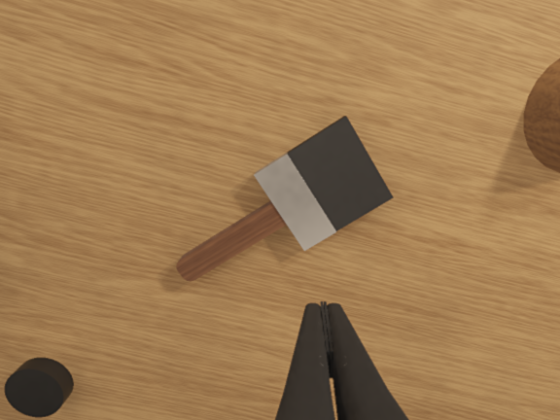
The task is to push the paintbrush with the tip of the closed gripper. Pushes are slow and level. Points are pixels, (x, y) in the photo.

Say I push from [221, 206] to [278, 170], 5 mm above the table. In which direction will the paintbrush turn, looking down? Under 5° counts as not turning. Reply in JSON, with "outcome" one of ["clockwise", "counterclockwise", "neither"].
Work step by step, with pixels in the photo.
In the photo, it goes mostly right.
The center of mass is at [293, 203].
The push's line passes above the center of mass.
Pushing right, above the center of mass, turns it clockwise.
Answer: {"outcome": "clockwise"}
